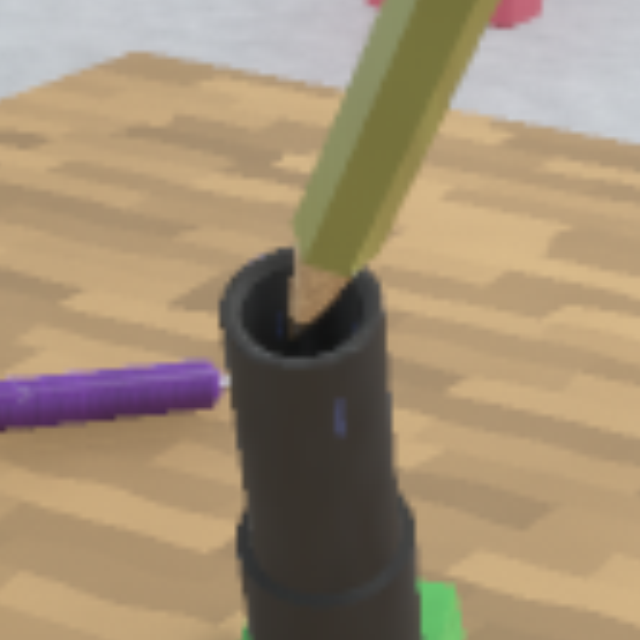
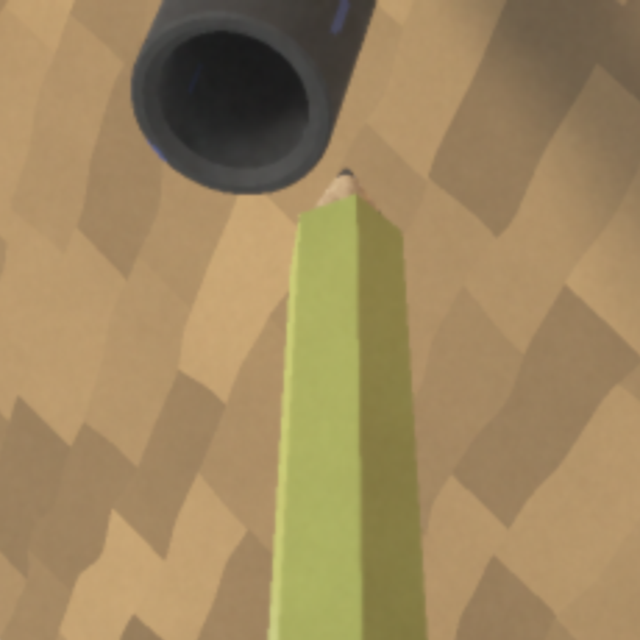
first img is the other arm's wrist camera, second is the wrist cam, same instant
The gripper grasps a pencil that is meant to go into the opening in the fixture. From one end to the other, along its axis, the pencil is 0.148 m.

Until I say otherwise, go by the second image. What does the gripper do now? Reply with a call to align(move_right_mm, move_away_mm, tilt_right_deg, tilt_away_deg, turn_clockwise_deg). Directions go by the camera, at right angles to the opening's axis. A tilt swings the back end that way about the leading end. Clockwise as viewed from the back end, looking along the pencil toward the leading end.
align(-12.1, 4.9, -4, 20, 0)
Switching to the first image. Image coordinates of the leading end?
[292, 334]
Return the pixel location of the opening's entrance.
[301, 304]
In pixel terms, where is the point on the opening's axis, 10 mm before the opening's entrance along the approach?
[295, 246]
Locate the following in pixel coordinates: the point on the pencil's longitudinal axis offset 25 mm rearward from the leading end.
[342, 221]
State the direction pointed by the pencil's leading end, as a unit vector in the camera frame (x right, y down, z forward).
[-0.21, 0.39, 0.90]
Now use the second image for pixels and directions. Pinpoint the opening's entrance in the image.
[230, 108]
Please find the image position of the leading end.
[346, 173]
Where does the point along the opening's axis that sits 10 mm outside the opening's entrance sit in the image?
[206, 169]
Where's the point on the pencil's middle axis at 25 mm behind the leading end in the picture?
[346, 265]
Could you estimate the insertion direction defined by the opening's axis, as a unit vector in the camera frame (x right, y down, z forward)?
[0.19, -0.75, 0.63]
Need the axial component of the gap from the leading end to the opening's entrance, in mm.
9.6
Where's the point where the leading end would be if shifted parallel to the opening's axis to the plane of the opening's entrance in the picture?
[365, 114]
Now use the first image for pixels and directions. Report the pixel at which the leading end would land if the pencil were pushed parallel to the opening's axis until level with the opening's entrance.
[298, 388]
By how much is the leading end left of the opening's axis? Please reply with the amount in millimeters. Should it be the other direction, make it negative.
+1.3
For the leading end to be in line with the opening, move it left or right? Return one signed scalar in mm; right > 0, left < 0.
+1.3
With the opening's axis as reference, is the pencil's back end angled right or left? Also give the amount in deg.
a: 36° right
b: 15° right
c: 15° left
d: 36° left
b
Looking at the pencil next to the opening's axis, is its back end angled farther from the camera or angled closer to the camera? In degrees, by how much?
14° closer
